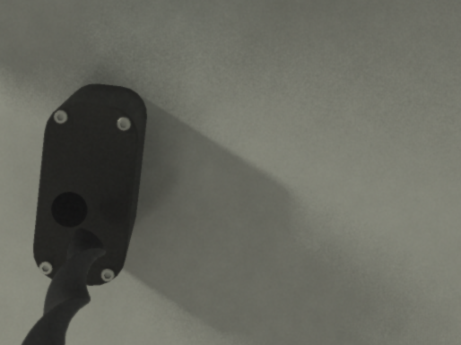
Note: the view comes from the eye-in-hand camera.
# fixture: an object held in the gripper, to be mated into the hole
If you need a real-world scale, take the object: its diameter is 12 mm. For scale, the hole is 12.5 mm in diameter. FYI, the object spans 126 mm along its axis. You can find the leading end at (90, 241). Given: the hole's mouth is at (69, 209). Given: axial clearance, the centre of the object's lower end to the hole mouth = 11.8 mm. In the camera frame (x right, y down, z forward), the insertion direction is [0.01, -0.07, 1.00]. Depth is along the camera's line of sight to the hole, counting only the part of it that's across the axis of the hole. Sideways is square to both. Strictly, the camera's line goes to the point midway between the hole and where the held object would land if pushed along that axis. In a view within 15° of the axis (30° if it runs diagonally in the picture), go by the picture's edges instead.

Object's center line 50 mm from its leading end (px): (56, 326)
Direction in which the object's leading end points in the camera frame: [0.00, -0.07, 1.00]
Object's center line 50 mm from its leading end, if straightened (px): (56, 326)
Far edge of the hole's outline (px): (61, 225)
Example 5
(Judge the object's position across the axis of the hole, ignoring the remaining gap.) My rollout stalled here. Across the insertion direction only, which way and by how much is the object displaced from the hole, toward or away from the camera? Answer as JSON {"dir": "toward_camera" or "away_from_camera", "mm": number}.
{"dir": "away_from_camera", "mm": 2}
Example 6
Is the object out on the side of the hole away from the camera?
Yes
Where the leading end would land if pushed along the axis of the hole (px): (96, 227)
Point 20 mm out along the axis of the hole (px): (56, 233)
